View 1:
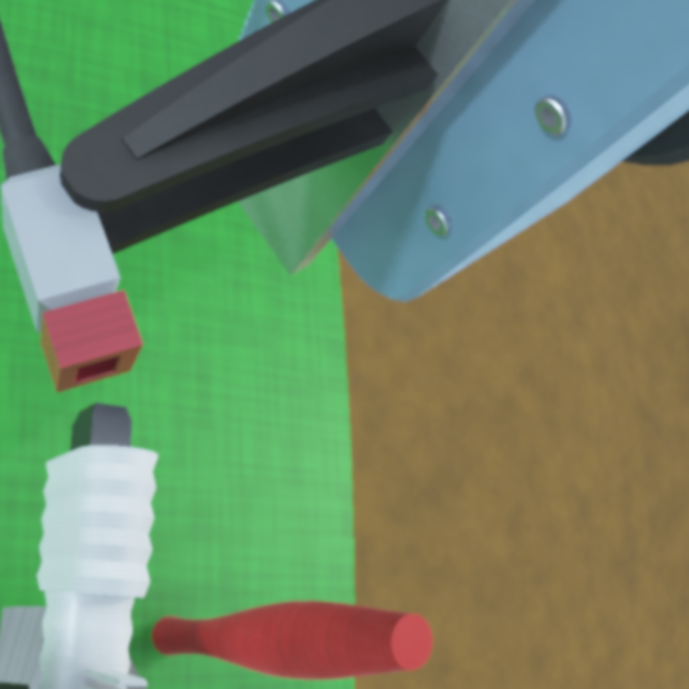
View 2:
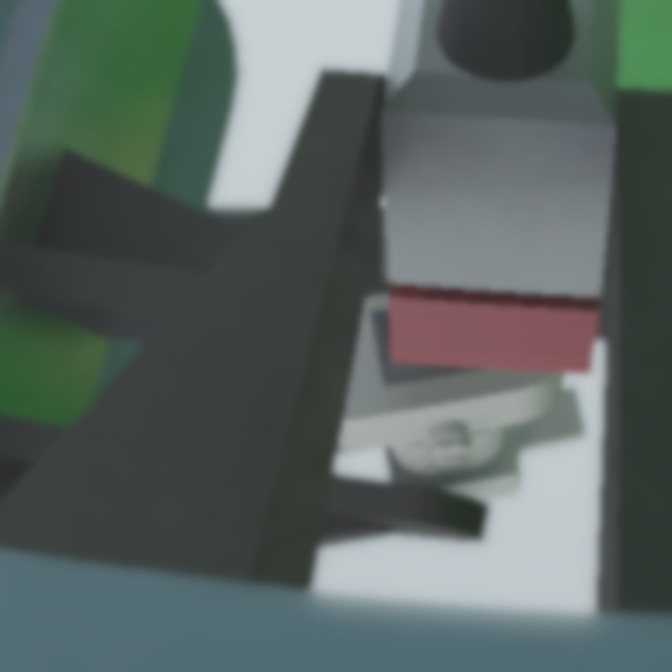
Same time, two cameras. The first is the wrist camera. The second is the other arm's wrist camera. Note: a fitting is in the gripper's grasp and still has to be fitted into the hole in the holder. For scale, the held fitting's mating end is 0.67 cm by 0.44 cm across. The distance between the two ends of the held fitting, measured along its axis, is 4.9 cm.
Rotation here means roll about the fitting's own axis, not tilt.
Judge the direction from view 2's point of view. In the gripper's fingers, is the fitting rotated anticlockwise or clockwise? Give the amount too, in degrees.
anticlockwise, 22 deg
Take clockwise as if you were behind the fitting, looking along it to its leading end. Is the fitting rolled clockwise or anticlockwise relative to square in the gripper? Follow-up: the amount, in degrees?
clockwise, 22 deg
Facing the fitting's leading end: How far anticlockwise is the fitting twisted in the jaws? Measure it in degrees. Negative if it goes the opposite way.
22
